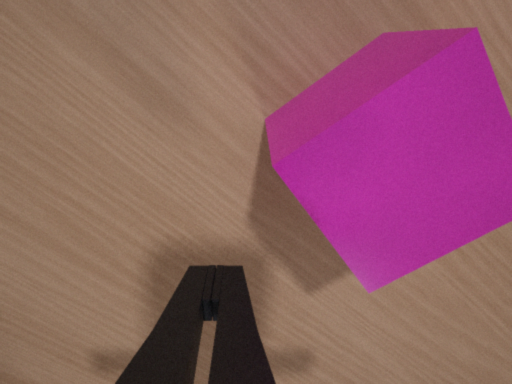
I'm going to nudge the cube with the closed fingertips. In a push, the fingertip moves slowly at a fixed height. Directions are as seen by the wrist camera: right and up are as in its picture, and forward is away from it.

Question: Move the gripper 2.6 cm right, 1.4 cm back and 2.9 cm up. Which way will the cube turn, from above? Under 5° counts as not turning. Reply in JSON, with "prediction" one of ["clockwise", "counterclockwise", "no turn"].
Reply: {"prediction": "clockwise"}

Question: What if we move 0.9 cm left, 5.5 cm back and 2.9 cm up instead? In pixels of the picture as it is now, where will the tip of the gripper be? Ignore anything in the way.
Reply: (86, 151)

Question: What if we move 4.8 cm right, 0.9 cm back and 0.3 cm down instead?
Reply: (393, 295)

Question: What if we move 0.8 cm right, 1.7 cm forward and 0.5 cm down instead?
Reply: (246, 276)

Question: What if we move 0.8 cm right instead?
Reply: (244, 274)
